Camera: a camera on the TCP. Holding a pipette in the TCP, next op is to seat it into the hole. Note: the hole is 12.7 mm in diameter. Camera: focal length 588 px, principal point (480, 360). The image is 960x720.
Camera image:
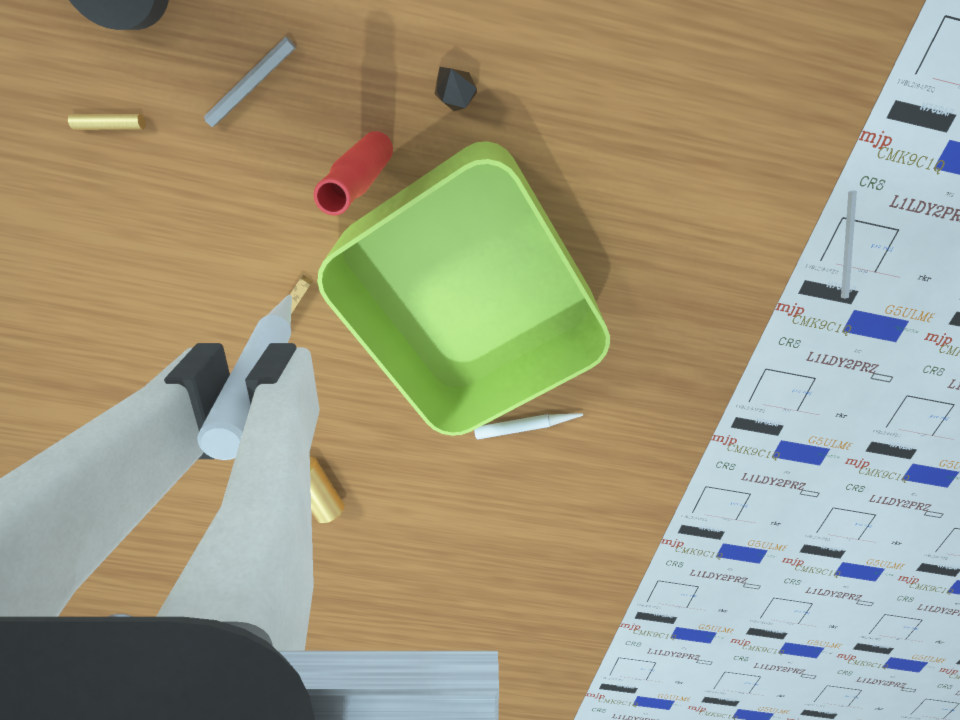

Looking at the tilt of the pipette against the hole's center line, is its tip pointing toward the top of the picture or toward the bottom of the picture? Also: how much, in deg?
down, 1.3 degrees
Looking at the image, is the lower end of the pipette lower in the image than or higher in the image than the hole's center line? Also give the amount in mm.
lower, 17 mm
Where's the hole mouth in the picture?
(331, 197)
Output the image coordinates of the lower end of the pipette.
(289, 297)
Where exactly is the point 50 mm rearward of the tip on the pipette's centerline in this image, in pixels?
(257, 365)
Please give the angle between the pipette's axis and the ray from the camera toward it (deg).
23.8 degrees
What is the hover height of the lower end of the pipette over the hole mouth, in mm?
71 mm
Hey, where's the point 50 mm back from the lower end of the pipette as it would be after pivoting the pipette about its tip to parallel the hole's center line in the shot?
(236, 369)
